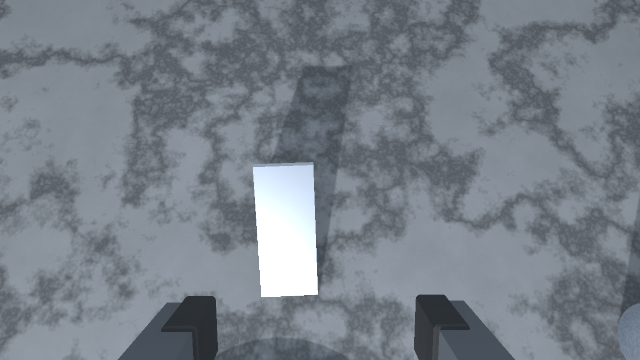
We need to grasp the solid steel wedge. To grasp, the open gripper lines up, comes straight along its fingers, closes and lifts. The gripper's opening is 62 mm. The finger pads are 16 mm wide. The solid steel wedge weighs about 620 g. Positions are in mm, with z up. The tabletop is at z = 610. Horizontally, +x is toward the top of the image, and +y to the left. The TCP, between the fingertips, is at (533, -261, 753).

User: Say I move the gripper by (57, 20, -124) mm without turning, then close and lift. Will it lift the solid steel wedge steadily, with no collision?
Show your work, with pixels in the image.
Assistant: Open fingertips: (242, 219) and (331, 218)
Their height above the table: 18 mm
Way in: clear.
The fingers overlap it by 11 mm from their tips.
Width at the pads: 39 mm
Once gripped, the pads press on it head-on.
Weight: about 620 g
Center of mass: (287, 216)
The pads can hold that.
Answer: Yes

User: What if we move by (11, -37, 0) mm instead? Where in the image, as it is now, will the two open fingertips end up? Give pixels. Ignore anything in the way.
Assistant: (334, 286) and (524, 285)
